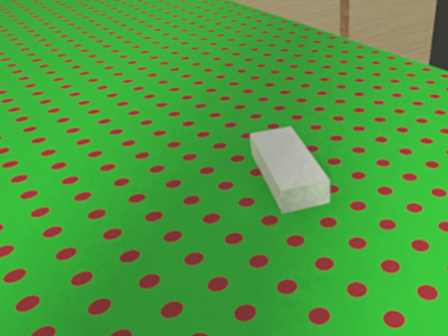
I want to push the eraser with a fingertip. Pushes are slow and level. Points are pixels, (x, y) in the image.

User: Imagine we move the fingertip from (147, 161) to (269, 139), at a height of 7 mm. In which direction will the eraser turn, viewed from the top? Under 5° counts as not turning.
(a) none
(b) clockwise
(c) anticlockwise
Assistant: b
